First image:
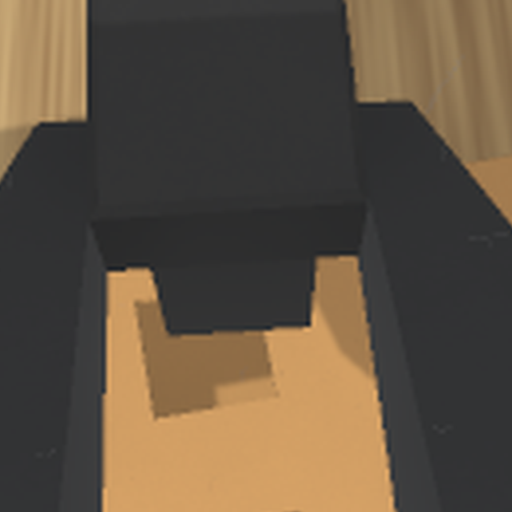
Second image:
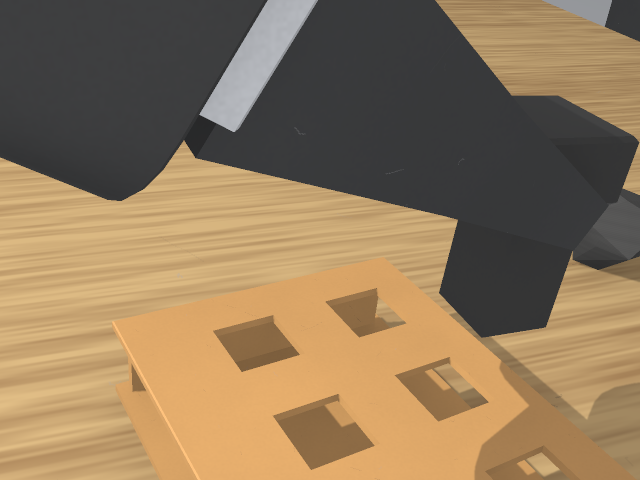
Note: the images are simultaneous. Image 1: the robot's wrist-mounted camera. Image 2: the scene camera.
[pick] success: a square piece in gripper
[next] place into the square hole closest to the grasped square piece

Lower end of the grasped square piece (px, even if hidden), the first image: [235, 266]
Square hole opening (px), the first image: [204, 348]
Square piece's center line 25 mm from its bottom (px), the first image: [229, 189]
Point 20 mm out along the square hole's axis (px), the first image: [198, 313]
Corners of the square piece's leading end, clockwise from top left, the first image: [167, 211], [295, 203], [305, 324], [172, 333]
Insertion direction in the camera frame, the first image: [0.02, 0.35, 0.94]
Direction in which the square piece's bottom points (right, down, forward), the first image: [0.03, 0.40, 0.91]
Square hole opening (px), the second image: [444, 387]
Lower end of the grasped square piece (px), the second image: [490, 311]
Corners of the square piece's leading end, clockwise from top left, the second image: [441, 296], [499, 288], [541, 328], [481, 337]
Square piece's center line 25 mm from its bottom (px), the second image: [518, 220]
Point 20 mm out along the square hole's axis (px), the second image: [458, 326]
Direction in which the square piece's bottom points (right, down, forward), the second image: [-0.14, 0.87, 0.48]
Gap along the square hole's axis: 27 mm
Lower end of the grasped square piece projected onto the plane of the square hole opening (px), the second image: [468, 397]
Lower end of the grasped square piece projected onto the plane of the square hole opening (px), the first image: [238, 320]
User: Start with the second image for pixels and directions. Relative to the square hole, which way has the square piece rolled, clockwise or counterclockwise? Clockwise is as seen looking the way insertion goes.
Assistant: Clockwise
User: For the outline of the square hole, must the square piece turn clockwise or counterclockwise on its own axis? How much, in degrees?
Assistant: Counterclockwise, 7 degrees
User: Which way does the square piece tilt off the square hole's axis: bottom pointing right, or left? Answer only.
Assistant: Left
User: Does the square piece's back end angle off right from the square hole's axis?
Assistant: Yes
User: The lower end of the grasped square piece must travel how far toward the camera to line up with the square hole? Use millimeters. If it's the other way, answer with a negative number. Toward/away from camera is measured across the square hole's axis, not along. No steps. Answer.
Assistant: -1
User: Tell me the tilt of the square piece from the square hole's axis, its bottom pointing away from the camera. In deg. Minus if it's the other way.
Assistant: -2
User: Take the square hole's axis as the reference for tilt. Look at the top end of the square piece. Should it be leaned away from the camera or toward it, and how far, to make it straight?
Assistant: Toward the camera, 2 degrees
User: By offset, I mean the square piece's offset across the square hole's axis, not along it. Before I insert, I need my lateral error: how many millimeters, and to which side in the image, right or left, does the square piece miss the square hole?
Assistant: 7 mm, right
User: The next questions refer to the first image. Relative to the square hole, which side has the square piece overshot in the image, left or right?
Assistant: Right
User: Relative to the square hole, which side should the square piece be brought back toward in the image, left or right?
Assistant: Left
